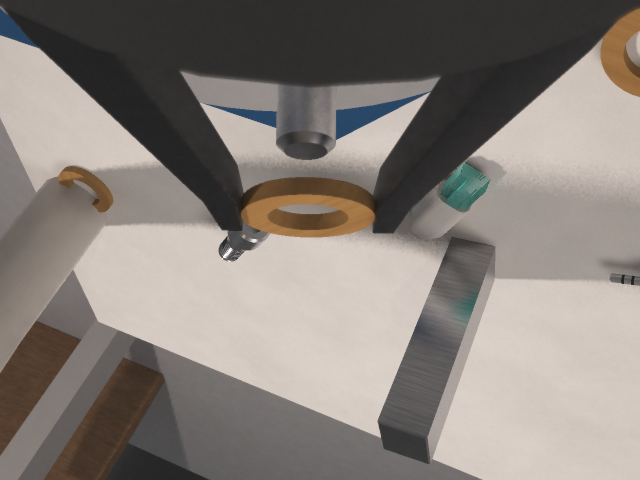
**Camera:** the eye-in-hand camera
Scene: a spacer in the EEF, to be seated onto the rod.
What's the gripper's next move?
It's lined up and straight, so push it straight on.
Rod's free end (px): (305, 151)
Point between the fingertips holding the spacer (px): (308, 213)
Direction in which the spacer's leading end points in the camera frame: [0.01, -0.96, 0.29]
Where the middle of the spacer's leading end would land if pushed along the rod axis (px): (309, 152)
